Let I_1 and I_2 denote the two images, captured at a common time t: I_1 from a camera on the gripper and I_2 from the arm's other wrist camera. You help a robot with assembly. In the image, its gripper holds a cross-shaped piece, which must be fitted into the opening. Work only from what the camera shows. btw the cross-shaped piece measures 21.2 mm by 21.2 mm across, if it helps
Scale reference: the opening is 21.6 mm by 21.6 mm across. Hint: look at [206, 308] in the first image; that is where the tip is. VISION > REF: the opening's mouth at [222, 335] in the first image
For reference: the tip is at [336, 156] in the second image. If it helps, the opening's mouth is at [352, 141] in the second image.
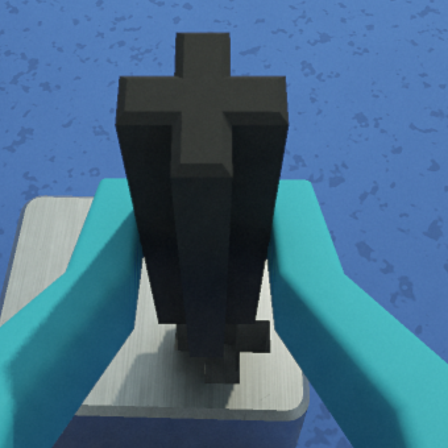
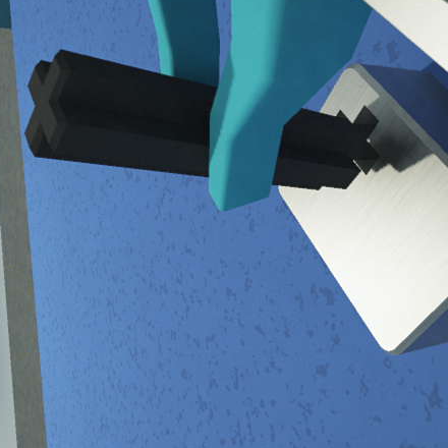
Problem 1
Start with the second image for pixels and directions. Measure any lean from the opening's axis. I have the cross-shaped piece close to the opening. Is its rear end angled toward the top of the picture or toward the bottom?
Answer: Top
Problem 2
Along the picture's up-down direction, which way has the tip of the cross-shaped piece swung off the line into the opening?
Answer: Downward
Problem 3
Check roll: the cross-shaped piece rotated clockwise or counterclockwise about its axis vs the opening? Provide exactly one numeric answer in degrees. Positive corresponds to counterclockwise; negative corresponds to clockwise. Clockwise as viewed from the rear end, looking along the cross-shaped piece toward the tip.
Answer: 1
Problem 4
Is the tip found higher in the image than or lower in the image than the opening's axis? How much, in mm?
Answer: 4.3 mm lower
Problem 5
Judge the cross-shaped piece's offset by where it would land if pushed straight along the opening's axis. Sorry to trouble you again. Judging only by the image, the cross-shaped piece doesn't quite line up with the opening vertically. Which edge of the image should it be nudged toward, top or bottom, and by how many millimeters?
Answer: Top, 4.3 mm
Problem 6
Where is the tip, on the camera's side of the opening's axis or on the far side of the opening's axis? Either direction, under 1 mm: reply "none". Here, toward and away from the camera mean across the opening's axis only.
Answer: Camera's side
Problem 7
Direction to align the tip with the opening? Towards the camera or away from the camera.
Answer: Away
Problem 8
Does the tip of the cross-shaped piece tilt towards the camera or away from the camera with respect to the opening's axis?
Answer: Away
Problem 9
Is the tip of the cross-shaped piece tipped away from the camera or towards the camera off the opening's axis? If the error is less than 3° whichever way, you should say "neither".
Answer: Away
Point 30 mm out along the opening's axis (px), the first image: [226, 270]
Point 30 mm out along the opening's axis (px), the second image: [273, 139]
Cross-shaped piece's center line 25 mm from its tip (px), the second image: [274, 145]
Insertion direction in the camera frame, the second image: [0.86, -0.03, 0.51]
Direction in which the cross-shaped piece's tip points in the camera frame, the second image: [0.79, 0.08, 0.61]
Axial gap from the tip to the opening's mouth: 7.8 mm
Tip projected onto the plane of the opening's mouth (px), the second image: [355, 156]
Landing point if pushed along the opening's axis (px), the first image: [206, 324]
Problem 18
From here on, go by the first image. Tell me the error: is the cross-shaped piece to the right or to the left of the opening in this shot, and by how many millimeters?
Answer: To the left, 3.8 millimeters
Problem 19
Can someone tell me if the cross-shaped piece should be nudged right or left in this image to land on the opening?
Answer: It should be nudged right.
